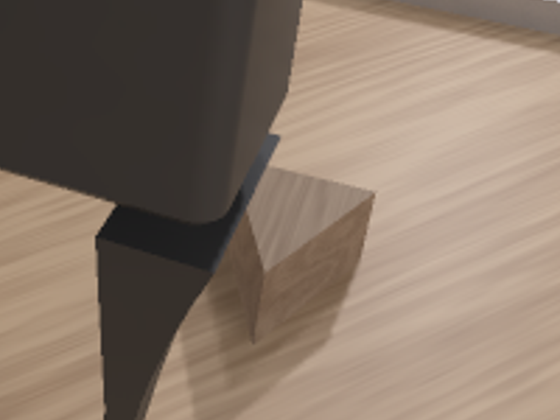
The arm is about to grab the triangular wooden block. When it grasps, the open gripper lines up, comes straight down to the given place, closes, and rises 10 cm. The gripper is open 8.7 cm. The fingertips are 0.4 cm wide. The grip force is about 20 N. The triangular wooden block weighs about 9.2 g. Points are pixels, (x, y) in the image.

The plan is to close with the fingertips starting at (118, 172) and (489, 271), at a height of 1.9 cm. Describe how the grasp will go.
It's held firmly, and lifts cleanly.
